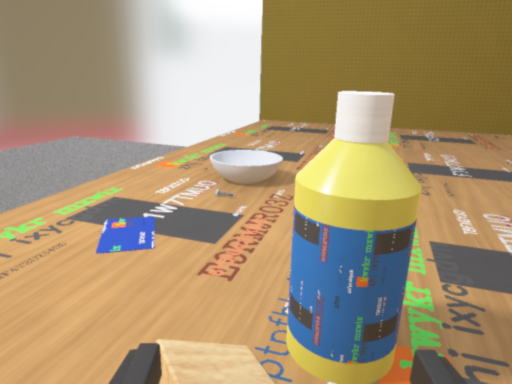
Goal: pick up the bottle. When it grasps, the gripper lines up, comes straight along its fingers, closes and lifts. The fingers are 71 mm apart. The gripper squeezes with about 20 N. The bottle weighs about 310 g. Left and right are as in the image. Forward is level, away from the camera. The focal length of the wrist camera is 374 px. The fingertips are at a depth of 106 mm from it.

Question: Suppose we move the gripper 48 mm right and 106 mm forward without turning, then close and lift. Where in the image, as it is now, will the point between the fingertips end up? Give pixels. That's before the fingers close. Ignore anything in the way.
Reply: (357, 222)

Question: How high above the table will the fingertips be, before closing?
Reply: 88 mm

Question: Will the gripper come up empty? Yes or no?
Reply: No

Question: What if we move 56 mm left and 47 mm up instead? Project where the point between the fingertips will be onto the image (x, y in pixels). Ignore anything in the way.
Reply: (68, 199)

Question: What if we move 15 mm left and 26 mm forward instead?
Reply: (237, 306)
